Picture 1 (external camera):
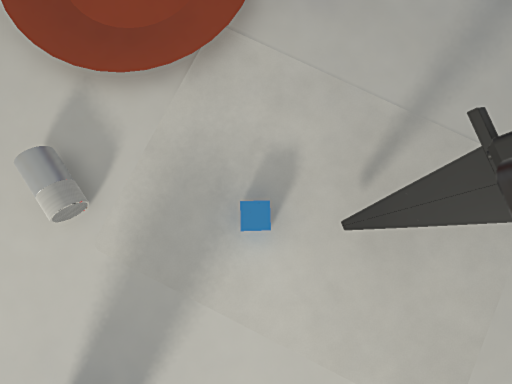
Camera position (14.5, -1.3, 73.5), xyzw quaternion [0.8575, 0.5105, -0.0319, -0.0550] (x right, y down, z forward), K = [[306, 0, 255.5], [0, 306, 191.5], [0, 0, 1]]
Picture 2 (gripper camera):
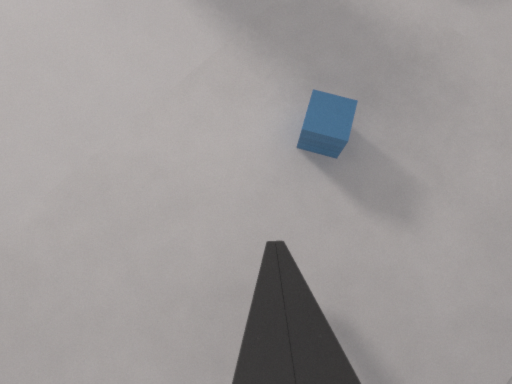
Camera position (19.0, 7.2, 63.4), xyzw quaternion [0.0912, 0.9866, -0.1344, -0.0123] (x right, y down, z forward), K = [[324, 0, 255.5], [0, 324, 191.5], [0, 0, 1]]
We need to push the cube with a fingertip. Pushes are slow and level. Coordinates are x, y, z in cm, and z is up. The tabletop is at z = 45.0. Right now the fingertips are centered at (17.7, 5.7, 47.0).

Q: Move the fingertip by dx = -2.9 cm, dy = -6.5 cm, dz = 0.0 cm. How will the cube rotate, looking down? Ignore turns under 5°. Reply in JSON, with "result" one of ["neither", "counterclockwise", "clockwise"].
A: {"result": "clockwise"}

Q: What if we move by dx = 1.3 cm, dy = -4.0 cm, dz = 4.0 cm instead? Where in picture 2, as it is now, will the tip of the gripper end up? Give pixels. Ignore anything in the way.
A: (229, 145)

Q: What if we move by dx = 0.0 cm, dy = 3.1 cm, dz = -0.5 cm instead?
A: (286, 308)
